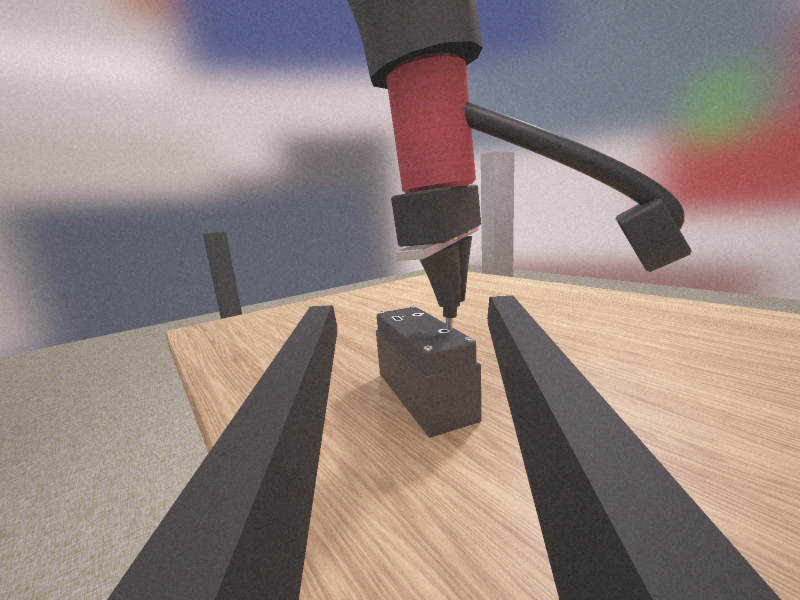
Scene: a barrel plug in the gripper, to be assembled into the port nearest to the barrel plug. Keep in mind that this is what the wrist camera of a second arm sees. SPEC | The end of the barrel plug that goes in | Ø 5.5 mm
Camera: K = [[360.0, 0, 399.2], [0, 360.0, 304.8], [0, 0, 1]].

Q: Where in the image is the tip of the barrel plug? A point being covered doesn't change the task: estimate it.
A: [448, 329]
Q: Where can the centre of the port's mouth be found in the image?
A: [444, 330]
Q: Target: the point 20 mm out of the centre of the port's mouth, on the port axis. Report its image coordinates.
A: [443, 307]
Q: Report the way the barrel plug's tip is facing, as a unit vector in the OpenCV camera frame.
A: [-0.03, 0.97, 0.25]
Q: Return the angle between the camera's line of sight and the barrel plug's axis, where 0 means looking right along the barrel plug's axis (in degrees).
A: 72.2
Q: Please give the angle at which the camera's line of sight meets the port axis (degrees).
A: 70.3
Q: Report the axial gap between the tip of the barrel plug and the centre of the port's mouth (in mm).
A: 1.3
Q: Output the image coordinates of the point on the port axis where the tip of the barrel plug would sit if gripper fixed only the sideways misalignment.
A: [444, 329]
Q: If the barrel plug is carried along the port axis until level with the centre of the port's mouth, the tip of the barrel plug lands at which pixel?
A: [448, 330]
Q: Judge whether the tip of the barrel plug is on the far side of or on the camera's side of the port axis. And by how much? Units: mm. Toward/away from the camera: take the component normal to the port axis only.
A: Hard to tell from this view: probably between 2.0 mm to the camera's side and 9.0 mm to the far side. A closer look or another angle would help.
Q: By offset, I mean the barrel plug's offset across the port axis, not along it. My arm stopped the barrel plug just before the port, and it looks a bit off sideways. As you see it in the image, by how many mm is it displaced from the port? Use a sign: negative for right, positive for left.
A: -3.6 mm
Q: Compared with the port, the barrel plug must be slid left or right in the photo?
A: Left
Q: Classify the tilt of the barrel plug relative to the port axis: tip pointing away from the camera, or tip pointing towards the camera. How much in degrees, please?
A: Can't tell exactly from this view: probably between 14.0° towards and 17.0° away. A closer look or another angle would help.
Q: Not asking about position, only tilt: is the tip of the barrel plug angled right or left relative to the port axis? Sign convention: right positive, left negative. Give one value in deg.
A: -6.0
